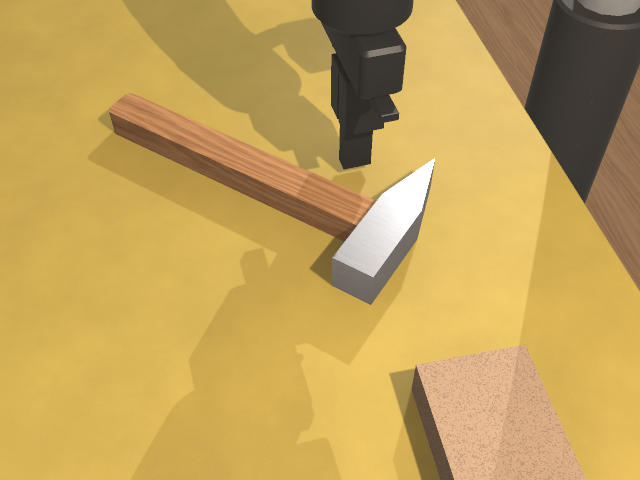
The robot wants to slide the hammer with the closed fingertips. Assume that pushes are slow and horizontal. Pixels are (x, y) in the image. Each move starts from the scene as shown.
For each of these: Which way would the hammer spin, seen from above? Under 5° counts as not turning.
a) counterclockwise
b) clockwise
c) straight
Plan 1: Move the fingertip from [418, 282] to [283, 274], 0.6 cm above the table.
b
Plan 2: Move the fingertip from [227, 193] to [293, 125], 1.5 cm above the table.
b
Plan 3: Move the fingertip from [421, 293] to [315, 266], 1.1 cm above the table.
b
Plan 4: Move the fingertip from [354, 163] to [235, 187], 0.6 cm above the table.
a
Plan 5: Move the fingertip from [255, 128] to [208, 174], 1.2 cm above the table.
a
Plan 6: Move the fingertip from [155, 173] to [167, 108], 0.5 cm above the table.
b
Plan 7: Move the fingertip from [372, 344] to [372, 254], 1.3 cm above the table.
c
